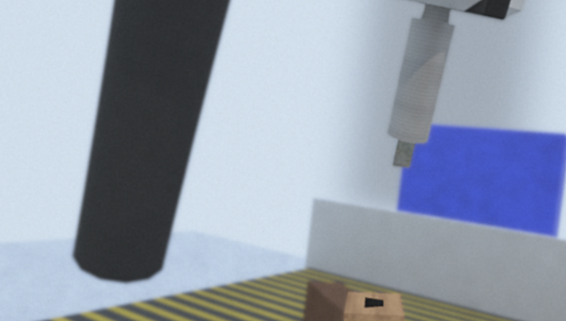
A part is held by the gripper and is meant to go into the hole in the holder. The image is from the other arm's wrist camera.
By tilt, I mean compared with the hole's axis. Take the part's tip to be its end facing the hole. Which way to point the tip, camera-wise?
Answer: Toward the camera.
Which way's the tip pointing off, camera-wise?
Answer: Away from the camera.
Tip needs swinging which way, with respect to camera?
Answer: Toward the camera.
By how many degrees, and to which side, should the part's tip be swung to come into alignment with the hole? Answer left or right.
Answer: 11 degrees, right
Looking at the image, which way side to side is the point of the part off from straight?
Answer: Left
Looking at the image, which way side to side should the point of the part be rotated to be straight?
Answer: Right
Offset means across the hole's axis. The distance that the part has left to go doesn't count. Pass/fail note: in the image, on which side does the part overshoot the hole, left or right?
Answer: Right
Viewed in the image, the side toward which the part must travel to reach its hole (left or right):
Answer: Left
